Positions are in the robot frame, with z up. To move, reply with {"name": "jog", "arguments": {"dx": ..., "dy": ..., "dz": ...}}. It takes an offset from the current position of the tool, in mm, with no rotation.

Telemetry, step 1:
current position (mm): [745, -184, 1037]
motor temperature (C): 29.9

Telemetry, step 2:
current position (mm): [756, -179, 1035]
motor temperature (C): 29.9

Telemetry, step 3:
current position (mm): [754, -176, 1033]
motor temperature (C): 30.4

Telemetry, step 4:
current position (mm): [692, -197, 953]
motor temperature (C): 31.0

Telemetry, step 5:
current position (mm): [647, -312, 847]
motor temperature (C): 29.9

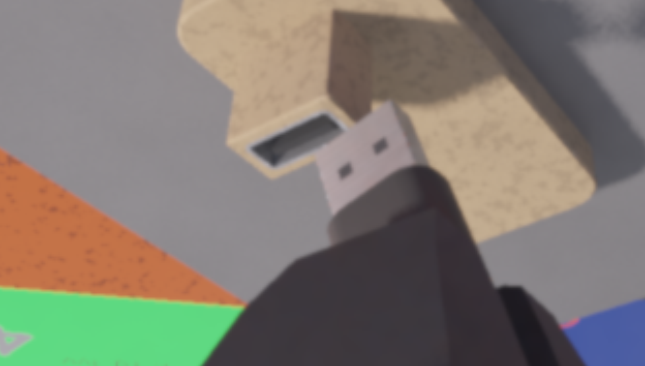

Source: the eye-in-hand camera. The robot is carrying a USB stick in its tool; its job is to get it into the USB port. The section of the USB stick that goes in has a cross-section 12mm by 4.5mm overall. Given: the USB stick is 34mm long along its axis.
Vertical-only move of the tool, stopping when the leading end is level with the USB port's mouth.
{"name": "jog", "arguments": {"dx": 0, "dy": 0, "dz": -4}}
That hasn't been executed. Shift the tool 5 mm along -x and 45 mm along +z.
{"name": "jog", "arguments": {"dx": -5, "dy": 0, "dz": 45}}
